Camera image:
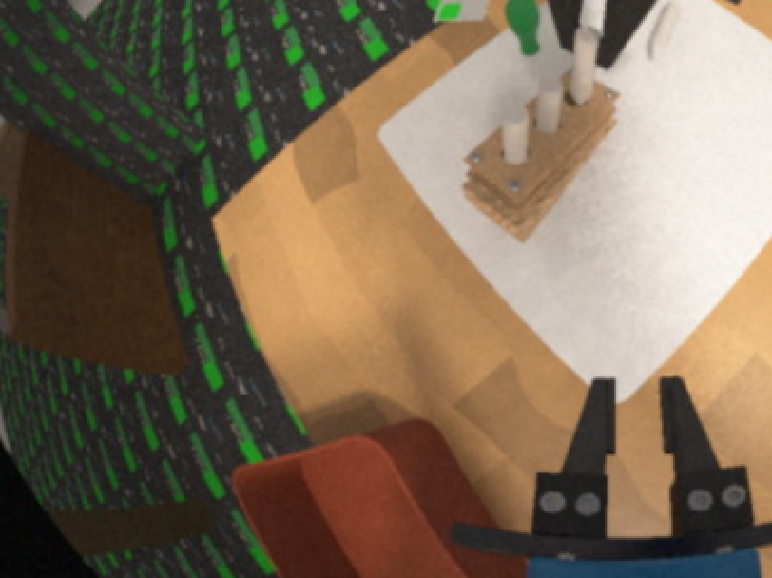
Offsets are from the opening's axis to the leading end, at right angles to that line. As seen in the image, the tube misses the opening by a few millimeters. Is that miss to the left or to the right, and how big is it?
To the right, 3 mm
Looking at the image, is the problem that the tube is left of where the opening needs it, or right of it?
It's right of it.
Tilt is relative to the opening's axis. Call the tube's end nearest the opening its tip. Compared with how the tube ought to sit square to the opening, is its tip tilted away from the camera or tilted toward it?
Away from the camera
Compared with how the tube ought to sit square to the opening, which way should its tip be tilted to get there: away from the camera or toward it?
Toward it
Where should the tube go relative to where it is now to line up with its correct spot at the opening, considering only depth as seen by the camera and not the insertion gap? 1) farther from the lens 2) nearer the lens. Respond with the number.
1
